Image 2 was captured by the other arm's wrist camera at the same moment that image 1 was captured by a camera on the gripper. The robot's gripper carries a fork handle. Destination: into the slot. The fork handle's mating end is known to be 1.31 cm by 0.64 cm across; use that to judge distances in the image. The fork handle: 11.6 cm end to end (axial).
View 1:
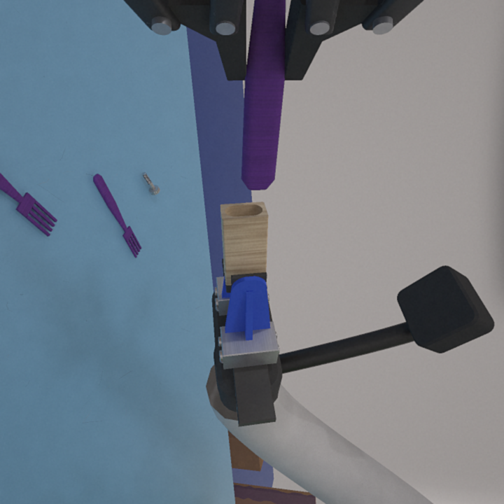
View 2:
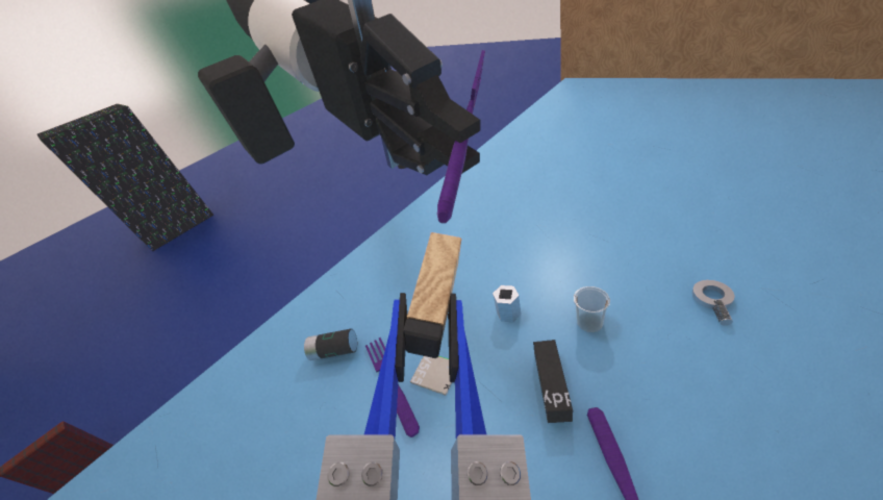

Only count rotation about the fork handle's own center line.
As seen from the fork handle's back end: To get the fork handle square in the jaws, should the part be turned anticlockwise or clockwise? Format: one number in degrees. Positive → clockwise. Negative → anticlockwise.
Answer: 8

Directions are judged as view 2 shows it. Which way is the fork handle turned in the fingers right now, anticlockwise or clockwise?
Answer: Clockwise

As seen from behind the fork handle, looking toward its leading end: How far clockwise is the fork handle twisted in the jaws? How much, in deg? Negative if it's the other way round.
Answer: -8
